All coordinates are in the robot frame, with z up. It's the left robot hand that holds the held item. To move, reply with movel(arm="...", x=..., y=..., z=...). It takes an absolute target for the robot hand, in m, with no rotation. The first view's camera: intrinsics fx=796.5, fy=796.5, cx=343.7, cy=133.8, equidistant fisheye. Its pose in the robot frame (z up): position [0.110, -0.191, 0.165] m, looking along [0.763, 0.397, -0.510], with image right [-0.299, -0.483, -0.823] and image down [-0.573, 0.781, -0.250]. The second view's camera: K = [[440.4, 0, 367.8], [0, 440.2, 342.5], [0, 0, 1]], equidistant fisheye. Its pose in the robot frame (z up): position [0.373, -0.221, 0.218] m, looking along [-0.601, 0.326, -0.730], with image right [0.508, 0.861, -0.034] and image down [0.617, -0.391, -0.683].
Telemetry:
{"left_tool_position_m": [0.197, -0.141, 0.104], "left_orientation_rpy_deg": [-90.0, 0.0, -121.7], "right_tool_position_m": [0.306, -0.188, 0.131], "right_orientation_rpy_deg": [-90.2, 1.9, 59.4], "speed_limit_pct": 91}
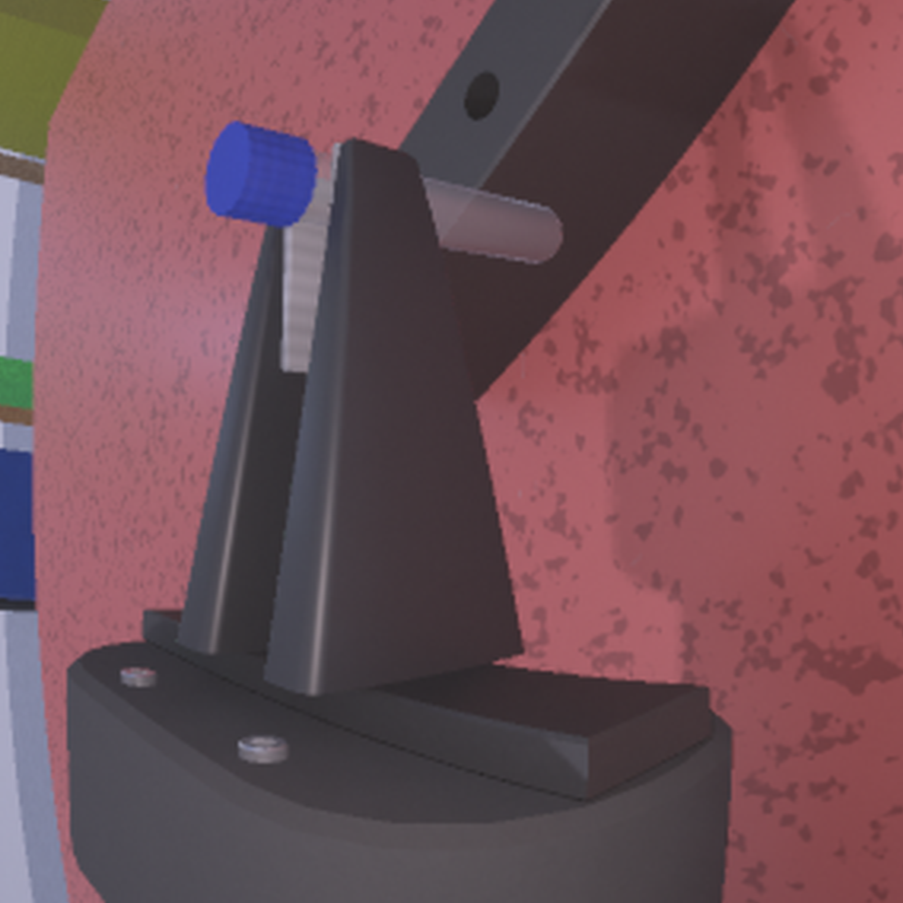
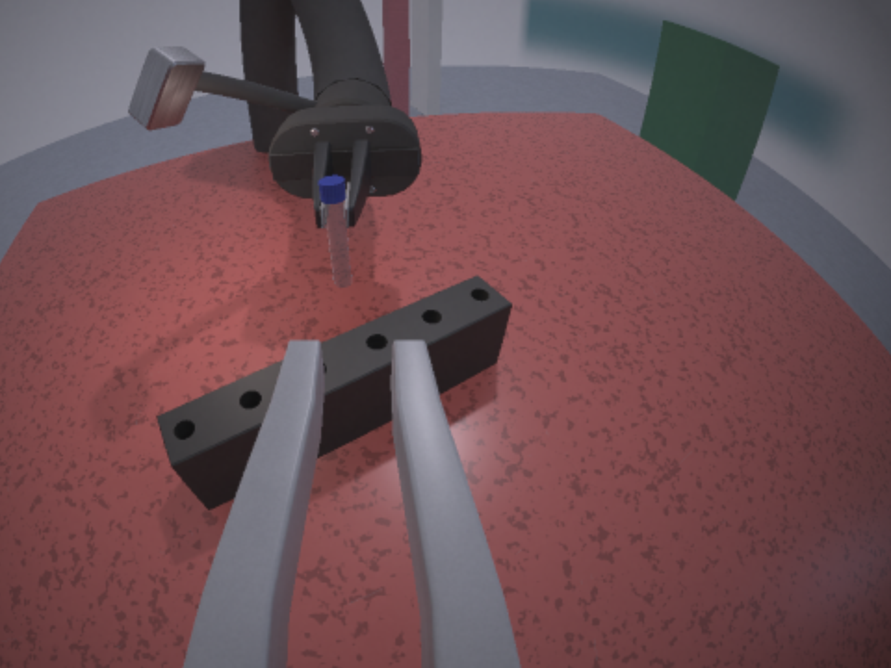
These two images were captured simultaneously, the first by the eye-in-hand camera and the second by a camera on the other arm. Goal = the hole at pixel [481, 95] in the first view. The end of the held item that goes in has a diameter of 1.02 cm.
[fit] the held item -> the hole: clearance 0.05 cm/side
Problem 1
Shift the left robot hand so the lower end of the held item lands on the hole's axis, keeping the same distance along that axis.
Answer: movel(arm="left", x=0.241, y=-0.145, z=0.104)
